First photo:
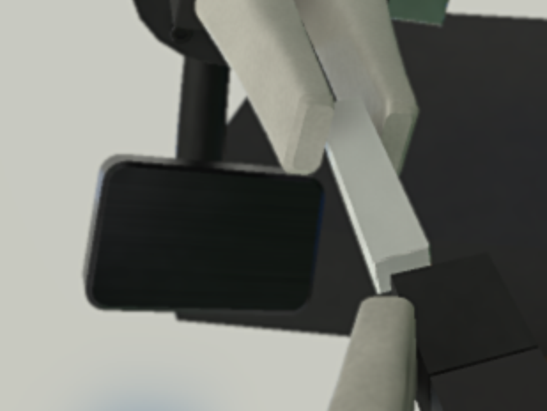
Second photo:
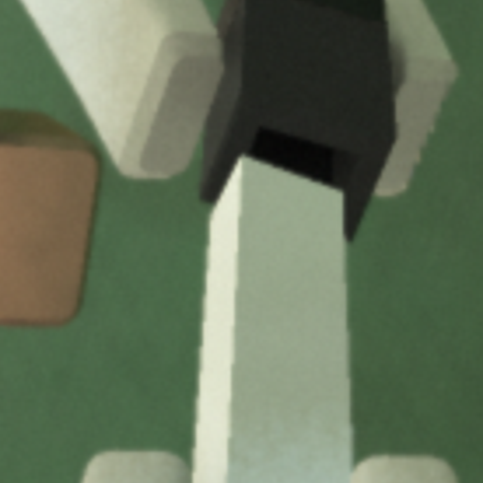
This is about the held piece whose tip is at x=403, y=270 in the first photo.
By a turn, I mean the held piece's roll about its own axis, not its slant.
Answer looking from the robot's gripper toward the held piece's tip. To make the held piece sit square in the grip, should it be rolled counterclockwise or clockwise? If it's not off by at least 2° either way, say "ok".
counterclockwise
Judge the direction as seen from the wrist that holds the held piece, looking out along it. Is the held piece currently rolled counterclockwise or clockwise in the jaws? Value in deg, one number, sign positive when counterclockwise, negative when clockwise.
-22
